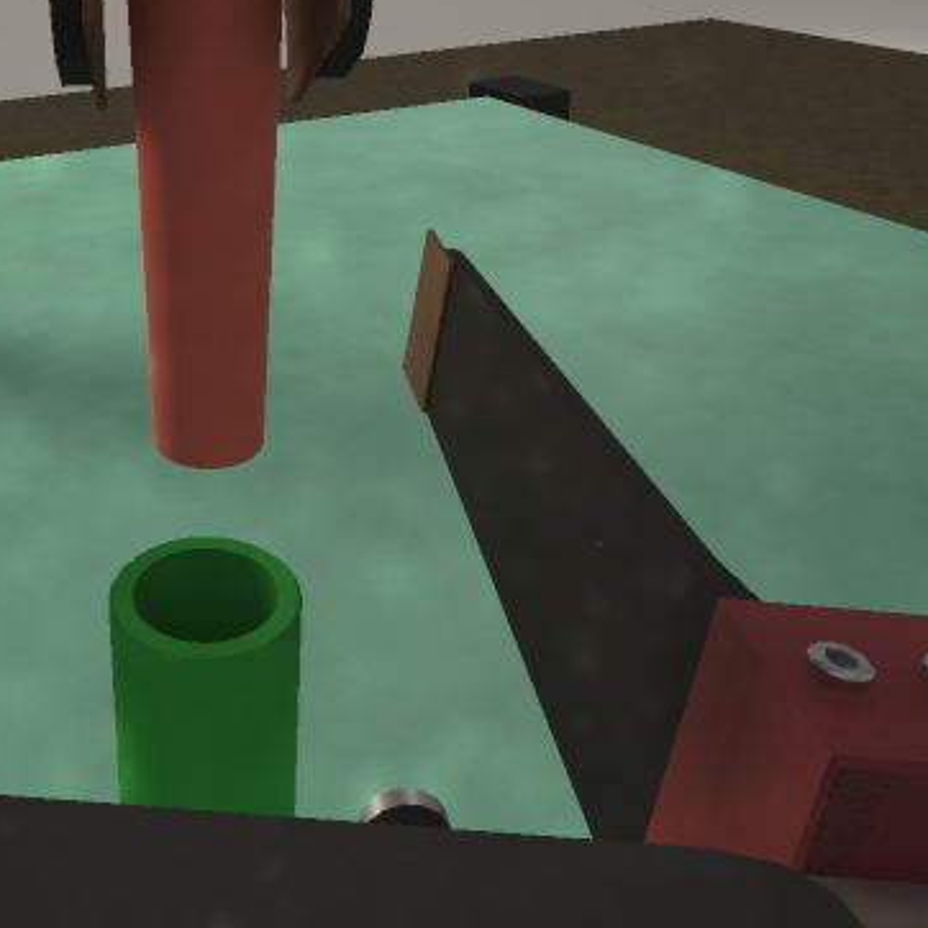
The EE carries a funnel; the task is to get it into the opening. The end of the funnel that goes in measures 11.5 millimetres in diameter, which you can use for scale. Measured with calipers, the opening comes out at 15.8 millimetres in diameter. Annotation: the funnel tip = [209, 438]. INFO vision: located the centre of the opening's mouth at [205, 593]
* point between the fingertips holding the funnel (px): [207, 70]
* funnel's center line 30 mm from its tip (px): [205, 89]
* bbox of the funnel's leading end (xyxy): [154, 411, 263, 469]
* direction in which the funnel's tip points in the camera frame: [0.01, 0.90, 0.44]
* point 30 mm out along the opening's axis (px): [202, 347]
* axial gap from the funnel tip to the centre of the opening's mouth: 0.0302 m
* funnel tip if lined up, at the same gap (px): [202, 344]
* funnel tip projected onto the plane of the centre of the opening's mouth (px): [211, 709]
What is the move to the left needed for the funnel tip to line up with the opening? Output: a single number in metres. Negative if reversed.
0.0005
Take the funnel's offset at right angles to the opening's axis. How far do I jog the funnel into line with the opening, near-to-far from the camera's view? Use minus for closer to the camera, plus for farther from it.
+17.1 mm
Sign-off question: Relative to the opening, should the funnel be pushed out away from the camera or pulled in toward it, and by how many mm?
Out away from the camera, 17.1 mm
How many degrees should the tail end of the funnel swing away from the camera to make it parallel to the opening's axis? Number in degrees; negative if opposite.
0
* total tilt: 0°
